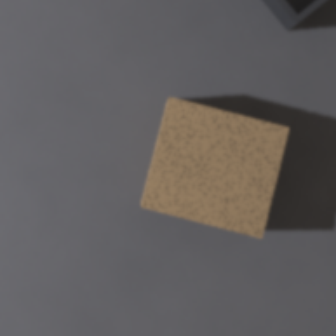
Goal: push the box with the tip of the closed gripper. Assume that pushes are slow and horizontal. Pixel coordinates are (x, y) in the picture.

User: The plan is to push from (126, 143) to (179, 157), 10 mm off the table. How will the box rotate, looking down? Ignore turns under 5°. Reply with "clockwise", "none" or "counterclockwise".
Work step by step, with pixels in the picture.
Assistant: In the picture, it goes mostly right.
The center of mass is at (212, 166).
The push's line passes through the center of mass.
Pushing right, through the center of mass, slides it with almost no turn.
Answer: none
